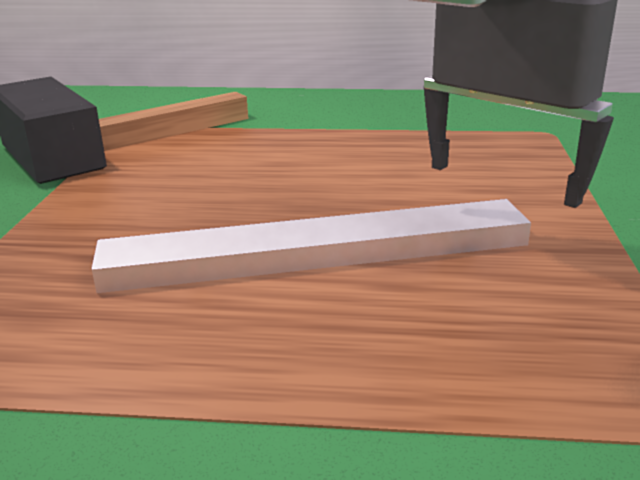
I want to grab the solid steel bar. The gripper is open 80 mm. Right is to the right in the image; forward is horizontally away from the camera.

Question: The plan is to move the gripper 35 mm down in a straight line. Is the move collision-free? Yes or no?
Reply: No
